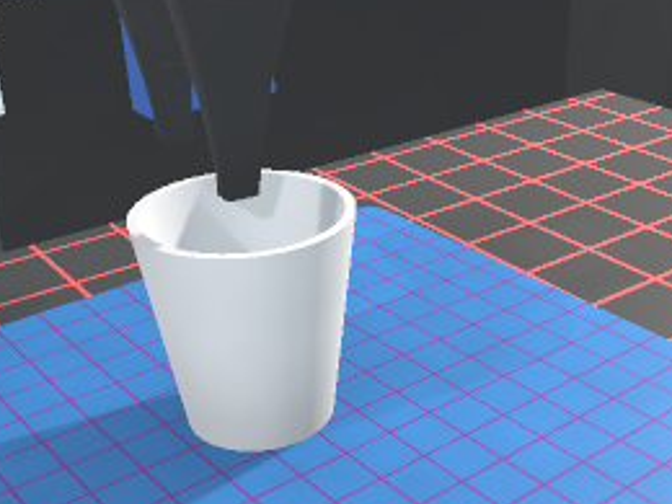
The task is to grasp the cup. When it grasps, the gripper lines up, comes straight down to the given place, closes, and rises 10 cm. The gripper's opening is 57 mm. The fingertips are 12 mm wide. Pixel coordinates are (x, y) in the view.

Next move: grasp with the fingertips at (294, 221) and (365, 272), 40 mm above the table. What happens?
The fingers miss it, and close on air.
